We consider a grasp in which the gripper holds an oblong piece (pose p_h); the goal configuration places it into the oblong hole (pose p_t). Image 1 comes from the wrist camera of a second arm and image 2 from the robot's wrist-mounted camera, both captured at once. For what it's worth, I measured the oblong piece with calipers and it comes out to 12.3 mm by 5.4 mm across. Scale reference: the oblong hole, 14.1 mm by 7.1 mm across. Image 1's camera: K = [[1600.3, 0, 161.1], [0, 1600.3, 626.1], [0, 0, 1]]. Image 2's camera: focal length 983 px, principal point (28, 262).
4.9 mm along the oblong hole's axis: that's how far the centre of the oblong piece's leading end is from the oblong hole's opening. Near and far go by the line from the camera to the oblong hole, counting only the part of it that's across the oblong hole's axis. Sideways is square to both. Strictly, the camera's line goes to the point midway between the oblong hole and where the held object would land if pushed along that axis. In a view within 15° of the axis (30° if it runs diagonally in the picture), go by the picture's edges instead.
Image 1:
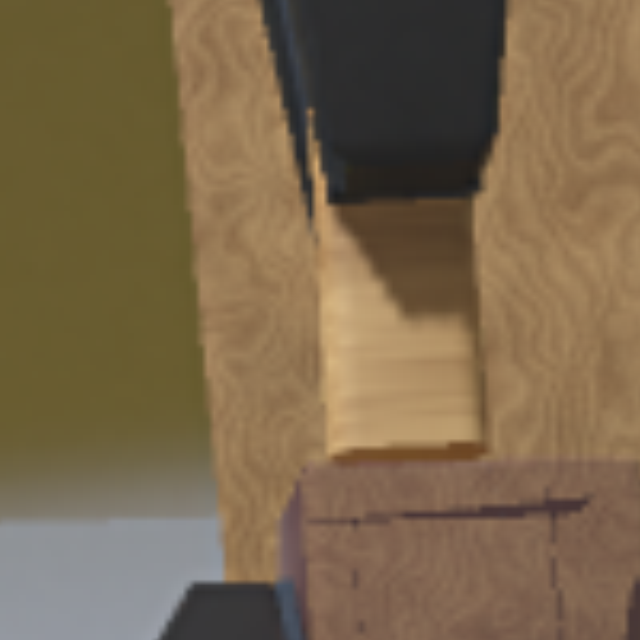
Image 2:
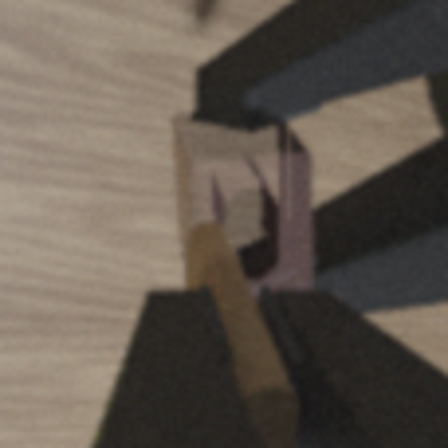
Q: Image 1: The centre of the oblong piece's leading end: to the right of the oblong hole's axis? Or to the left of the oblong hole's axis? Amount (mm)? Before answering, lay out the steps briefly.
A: Tip at (409, 455), oblong hole at (449, 491)
Gap along the axis ≈ 4.9 mm
Pushed straight in, it lands at (413, 518)
Its miss has a component of 38.1 px to the left
Scale that way ≈ 13.83 px/mm
Offset = 38.1 / 13.83 = 2.8 mm
So: left, 2.8 mm
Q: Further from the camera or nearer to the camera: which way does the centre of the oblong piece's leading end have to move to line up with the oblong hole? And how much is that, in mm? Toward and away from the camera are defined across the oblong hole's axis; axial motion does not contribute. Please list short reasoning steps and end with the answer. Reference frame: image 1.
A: Image 1: tip at (409, 455), oblong hole at (449, 491)
Image 2: tip at (205, 263), oblong hole at (253, 235)
Let g be the gap along the axis, d the offset away from image 1's camera, and s the offset to the right in image 1
s ≈ -2.8 mm
In image 1 it looks 3.0 mm out along the axis: 0.97 g - 0.26 d = 3.0
In image 2 it looks -7.2 mm across the axis (right is positive): -0.83 d + 0.55 s = -7.2
Solving: g = 4.9 mm, d = 6.8 mm
So: nearer, 6.8 mm
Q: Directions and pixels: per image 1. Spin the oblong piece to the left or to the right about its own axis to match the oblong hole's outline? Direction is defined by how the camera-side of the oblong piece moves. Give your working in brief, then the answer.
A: Across its tip, its midline runs from (329, 459) to (489, 451)
Matched to the oblong hole, that would run from (329, 457) to (488, 453)
So it's rolled about 6° to the left
So: right
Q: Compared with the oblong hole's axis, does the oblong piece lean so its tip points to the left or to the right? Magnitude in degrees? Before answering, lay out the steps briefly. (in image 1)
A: Tip at (409, 455)
20 mm back along its center line: (393, 210)
If it were straight, that would be at (392, 210)
The difference has a component of 0.7 px to the right
At about 12.91 px/mm, that's 0.7 / 12.91 = 0.1 mm
Its rear end leans asin(0.1 / 20) = 0° that way
So: 0°
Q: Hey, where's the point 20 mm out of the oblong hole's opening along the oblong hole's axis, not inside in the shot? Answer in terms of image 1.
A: (430, 229)
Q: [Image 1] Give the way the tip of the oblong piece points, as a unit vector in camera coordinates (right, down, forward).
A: [0.03, 0.98, -0.19]
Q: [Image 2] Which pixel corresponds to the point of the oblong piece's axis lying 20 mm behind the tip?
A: (231, 337)
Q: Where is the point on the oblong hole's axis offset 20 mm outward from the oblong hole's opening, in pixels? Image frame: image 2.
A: (284, 303)
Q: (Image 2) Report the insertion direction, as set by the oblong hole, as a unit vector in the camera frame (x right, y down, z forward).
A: [0.02, -0.43, 0.90]
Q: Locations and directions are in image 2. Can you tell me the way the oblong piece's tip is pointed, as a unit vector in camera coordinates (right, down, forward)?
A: [0.01, -0.43, 0.90]
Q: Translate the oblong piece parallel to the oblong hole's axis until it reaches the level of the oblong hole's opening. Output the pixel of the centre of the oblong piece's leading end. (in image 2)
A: (200, 248)
